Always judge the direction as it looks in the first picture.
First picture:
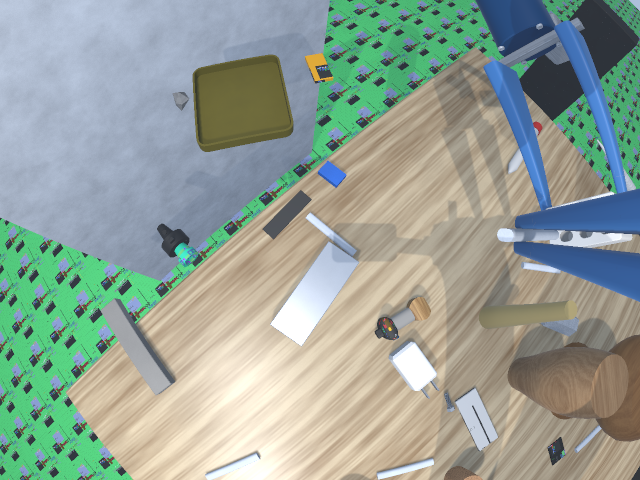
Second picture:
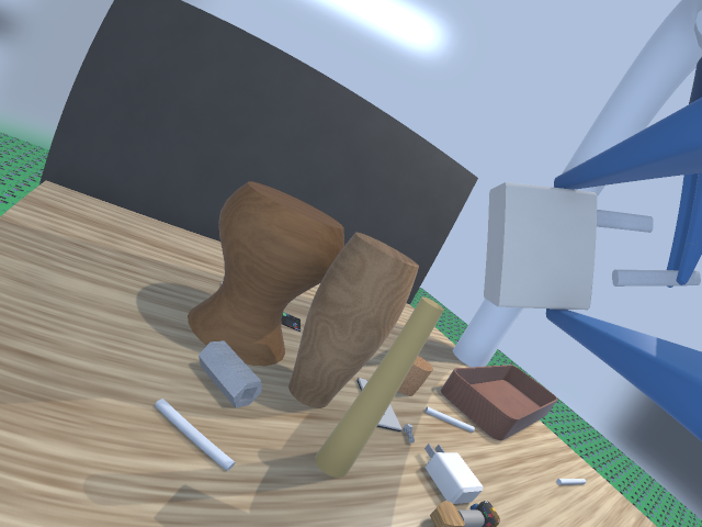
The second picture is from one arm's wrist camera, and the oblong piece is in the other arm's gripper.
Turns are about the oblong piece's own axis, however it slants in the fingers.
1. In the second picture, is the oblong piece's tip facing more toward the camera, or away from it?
Toward
